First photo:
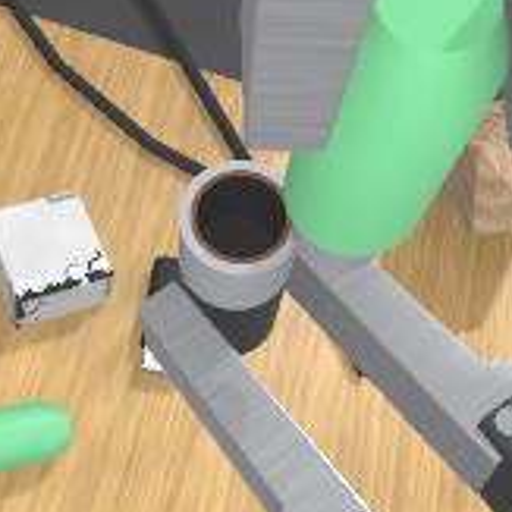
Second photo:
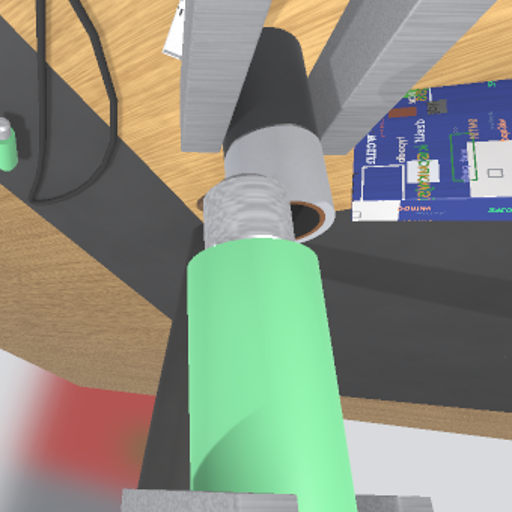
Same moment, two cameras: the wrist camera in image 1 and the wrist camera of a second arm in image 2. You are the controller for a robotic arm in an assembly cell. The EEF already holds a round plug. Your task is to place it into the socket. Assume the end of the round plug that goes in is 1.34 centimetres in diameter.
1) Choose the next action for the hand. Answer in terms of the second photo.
Shift the round plug 0.54 cm right and 1.31 cm away from the camera. Then slide it straight in.
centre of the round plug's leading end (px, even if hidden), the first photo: [334, 235]
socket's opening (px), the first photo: [241, 216]
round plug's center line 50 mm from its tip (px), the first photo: [427, 18]
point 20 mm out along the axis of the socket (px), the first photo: [251, 148]
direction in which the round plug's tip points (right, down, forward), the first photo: [-0.01, 0.27, 0.96]
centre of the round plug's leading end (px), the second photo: [244, 190]
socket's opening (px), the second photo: [281, 224]
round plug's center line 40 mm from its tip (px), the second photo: [266, 459]
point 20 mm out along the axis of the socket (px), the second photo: [296, 329]
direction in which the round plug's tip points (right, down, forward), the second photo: [0.03, -0.90, 0.44]
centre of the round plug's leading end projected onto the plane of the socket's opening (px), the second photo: [244, 189]
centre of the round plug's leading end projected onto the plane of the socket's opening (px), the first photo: [334, 236]
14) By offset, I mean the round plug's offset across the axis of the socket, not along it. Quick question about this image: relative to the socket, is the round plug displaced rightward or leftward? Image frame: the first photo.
It's displaced rightward.
